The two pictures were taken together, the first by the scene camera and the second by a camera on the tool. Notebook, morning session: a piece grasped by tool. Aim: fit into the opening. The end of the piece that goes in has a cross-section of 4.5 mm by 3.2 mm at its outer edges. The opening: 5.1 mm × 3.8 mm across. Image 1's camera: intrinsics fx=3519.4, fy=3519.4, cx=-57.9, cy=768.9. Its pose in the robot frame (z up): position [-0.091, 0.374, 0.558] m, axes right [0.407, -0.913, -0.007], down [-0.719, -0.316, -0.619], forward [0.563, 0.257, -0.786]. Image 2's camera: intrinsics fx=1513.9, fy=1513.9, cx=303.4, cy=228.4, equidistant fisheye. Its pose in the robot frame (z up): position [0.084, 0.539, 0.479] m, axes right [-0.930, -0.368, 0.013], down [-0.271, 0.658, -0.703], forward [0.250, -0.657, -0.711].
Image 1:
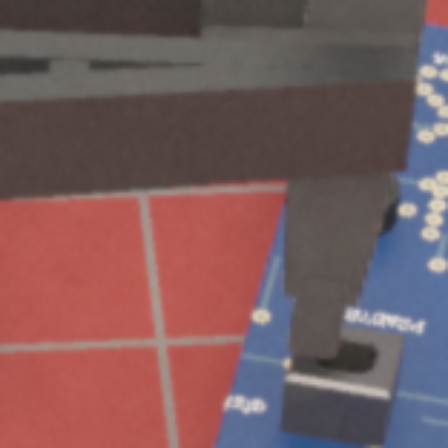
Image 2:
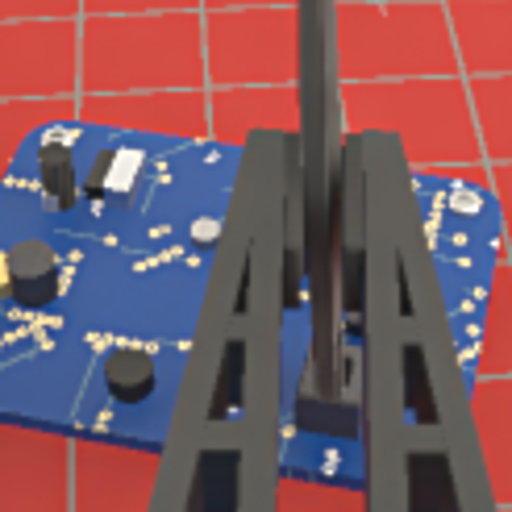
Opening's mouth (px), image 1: (345,354)
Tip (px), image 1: (313,345)
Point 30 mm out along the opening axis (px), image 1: (376,86)
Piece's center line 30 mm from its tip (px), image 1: (357,66)
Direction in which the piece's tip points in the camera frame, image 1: [-0.04, 0.65, 0.76]
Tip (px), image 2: (329,387)
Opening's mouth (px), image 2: (335,370)
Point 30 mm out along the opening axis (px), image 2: (343,186)
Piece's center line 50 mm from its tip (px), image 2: (317,36)
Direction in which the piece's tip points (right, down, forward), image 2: [0.03, 0.73, 0.68]
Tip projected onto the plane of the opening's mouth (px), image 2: (329,388)
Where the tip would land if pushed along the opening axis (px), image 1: (313,347)

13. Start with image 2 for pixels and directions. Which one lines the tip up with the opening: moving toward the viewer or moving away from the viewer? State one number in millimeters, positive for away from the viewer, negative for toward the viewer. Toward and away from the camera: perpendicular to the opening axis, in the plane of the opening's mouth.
3

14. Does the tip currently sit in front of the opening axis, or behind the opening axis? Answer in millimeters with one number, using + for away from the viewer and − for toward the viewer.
-3

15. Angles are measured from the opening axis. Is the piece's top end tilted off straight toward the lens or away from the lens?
Away from the lens, 2.4 degrees.

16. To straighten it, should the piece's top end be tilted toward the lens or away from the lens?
Toward the lens, 2.4 degrees.

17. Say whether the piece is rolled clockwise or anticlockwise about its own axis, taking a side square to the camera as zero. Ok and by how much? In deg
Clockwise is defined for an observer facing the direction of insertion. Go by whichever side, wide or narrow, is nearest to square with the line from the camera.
Hard to tell from this view: probably between 38.0 deg clockwise and 5.0 deg clockwise. A closer look or another angle would help.

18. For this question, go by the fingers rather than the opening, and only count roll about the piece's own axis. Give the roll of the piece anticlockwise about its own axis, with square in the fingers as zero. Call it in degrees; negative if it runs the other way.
-8.4

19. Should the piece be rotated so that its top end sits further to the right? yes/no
yes
